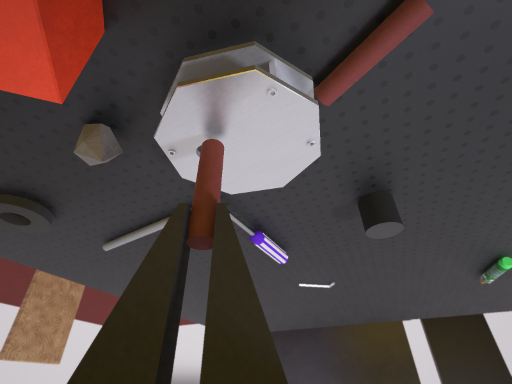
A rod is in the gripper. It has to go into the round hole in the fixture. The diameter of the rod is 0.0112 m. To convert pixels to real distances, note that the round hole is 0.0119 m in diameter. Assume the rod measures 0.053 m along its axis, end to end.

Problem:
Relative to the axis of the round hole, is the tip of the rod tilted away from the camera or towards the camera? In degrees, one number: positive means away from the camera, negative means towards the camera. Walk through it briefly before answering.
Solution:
If it were straight, the rod would be seen about 46° from end-on
It's seen about 43° from end-on
Its tail end leans 46 - 43 = 3° towards the camera, so its tip points away from the camera
So: +3
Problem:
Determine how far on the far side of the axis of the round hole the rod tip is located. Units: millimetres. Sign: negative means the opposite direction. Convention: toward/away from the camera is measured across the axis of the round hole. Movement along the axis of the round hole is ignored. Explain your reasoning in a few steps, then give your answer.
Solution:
Tip at (213, 147), round hole at (207, 152)
Gap along the axis ≈ 5.9 mm
Pushed straight in, it lands at (213, 139)
Its miss has a component of 14.1 px towards the camera
Scale that way ≈ 1.35 px/mm
Offset = 14.1 / 1.35 = 10.4 mm
So: -10.4
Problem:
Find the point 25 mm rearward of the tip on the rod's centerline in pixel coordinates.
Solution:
(208, 186)
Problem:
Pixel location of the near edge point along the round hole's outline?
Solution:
(208, 144)
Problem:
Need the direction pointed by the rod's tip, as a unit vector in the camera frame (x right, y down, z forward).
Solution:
[0.00, -0.78, 0.63]
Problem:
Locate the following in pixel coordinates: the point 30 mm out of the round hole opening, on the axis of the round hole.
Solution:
(202, 199)
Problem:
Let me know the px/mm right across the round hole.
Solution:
1.9
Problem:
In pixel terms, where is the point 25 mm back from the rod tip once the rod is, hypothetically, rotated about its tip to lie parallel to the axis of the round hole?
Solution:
(209, 188)
